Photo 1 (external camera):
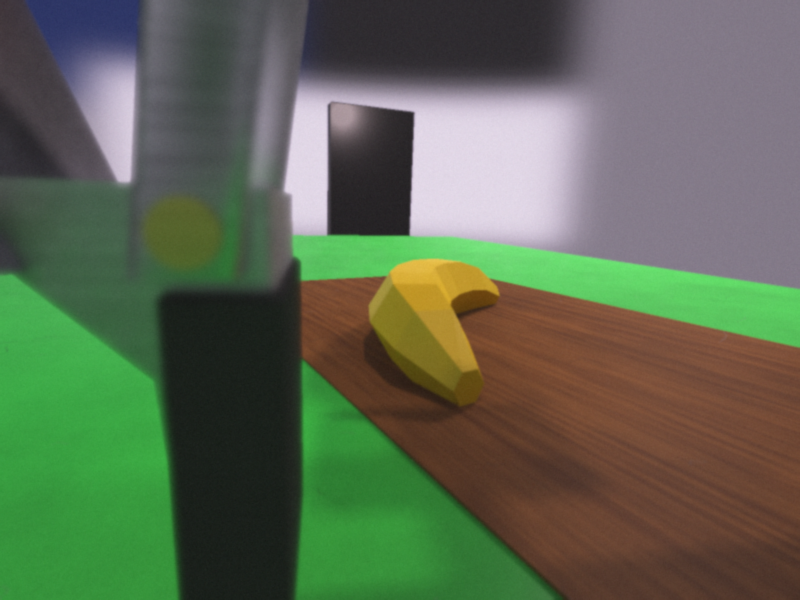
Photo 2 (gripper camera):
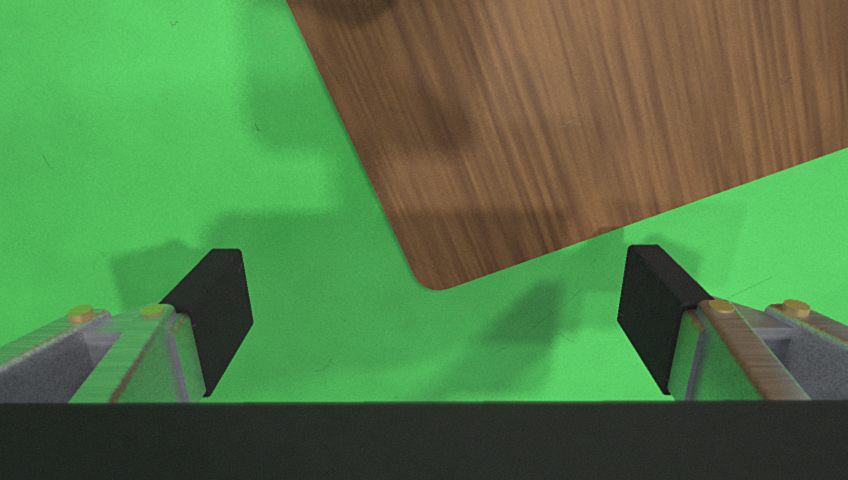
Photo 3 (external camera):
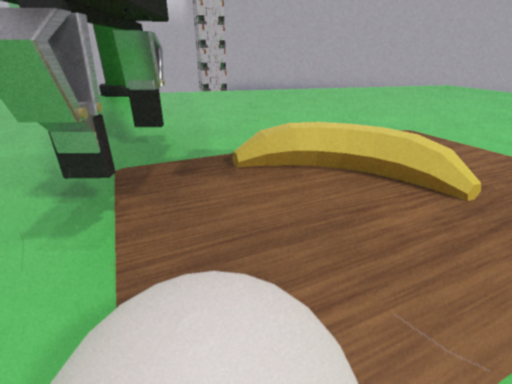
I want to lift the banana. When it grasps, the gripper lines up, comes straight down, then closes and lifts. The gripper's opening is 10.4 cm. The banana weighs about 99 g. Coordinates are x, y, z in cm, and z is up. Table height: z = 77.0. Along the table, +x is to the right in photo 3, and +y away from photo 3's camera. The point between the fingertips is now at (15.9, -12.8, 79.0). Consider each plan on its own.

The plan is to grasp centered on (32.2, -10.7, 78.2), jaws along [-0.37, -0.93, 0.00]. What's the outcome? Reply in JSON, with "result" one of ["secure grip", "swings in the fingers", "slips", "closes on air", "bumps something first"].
{"result": "secure grip"}

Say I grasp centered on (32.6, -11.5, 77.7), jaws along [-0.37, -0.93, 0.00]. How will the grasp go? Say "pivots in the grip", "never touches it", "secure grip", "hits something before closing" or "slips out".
secure grip
